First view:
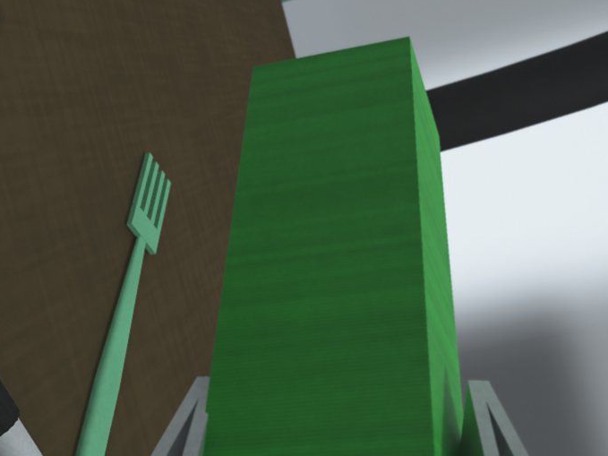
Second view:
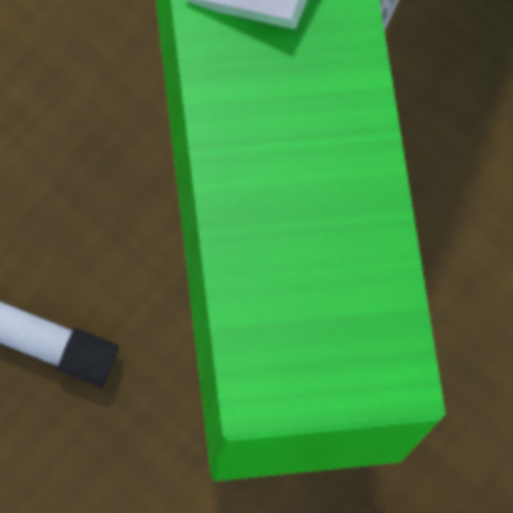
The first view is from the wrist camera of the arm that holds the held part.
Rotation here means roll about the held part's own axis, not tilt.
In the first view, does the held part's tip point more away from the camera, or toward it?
Away

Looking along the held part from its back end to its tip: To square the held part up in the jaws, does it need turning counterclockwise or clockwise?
Clockwise

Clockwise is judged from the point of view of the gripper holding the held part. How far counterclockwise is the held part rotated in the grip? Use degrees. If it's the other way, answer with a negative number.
17

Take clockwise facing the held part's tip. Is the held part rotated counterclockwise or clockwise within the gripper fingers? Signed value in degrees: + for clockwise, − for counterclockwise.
17
